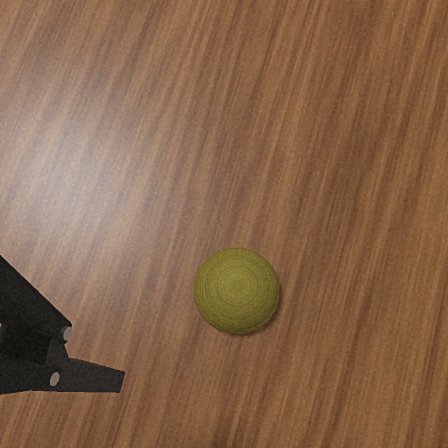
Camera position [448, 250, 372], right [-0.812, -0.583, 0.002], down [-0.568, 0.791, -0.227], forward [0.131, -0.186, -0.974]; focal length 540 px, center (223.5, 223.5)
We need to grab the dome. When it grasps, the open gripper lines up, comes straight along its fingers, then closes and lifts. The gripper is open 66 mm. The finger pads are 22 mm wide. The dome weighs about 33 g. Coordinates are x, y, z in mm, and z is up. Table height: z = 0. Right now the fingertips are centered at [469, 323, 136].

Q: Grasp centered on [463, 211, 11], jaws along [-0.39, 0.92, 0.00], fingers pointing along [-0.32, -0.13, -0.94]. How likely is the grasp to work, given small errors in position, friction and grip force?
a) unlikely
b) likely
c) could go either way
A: b
